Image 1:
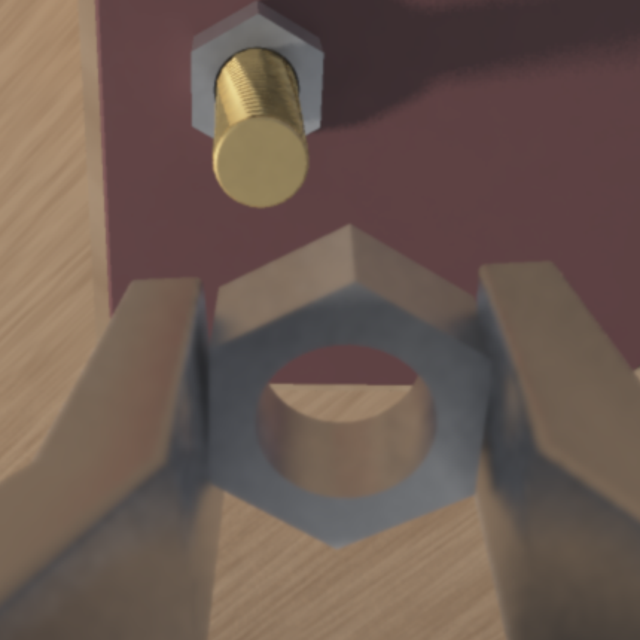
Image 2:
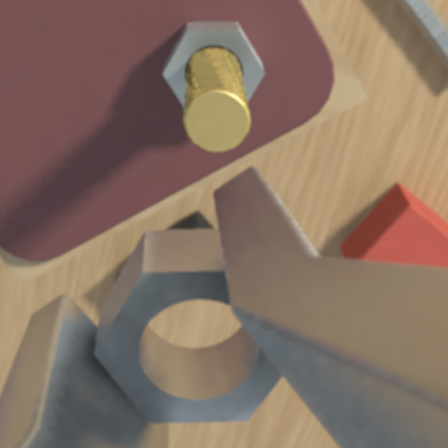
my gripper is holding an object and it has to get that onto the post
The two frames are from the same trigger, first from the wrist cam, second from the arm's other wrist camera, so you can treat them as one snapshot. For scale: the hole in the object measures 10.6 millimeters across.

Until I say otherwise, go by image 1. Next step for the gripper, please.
Tilt the object's rear end 3° right, pivoting on its leading end. Shift the object 5 mm left and 1 mm away from the camera. Then guide it straight on.
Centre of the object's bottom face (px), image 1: (341, 353)
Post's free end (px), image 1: (261, 163)
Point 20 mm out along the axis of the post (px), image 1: (266, 241)
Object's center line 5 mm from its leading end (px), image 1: (343, 393)
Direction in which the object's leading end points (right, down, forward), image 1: [0.06, -0.46, 0.88]
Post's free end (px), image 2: (217, 122)
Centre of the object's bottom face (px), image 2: (195, 302)
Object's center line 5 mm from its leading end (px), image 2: (197, 330)
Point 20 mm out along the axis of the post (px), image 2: (220, 174)
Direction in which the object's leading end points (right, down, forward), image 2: [0.06, -0.46, 0.88]
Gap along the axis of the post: 43 mm
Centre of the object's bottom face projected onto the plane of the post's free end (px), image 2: (198, 146)
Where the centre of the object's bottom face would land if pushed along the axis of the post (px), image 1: (304, 146)

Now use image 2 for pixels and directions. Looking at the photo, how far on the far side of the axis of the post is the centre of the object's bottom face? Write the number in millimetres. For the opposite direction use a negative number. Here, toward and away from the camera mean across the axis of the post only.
4

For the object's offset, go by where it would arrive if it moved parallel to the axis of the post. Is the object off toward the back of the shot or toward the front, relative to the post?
Toward the back
